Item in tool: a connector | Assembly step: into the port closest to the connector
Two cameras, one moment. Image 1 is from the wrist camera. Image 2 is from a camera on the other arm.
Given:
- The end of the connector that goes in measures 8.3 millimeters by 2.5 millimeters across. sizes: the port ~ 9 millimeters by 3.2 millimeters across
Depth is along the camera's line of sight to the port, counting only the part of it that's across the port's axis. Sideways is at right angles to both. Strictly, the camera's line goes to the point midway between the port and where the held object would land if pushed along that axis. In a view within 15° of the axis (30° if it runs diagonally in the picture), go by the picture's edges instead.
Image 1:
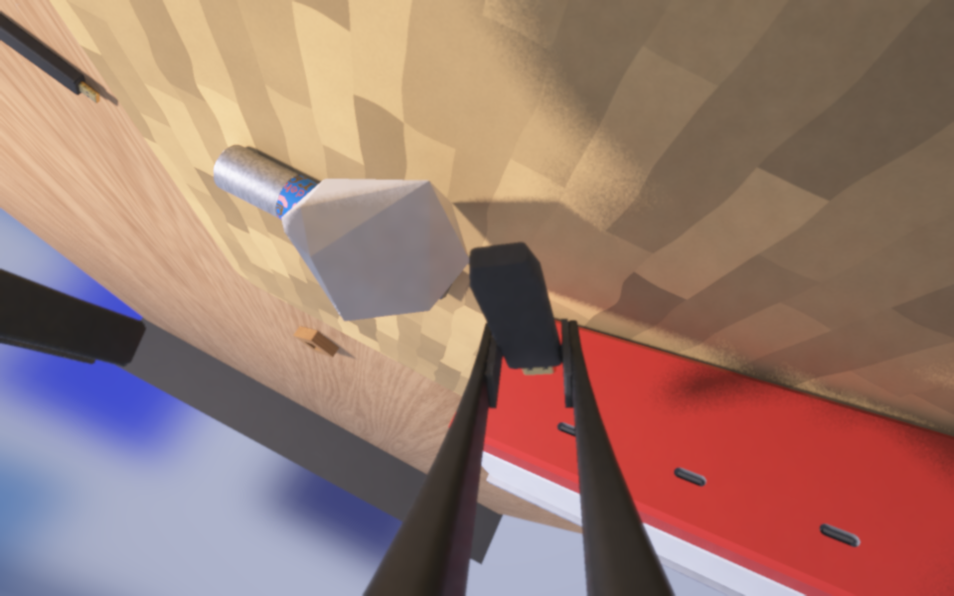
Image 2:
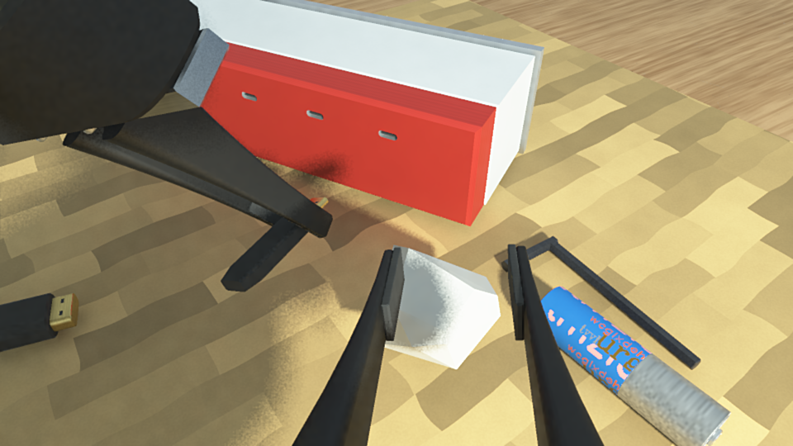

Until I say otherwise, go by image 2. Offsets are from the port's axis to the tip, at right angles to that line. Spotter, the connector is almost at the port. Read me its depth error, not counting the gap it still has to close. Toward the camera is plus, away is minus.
+2.6 mm
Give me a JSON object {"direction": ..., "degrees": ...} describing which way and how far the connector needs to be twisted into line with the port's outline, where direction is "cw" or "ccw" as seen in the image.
{"direction": "cw", "degrees": 24.3}
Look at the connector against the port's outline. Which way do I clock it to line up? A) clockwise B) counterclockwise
A
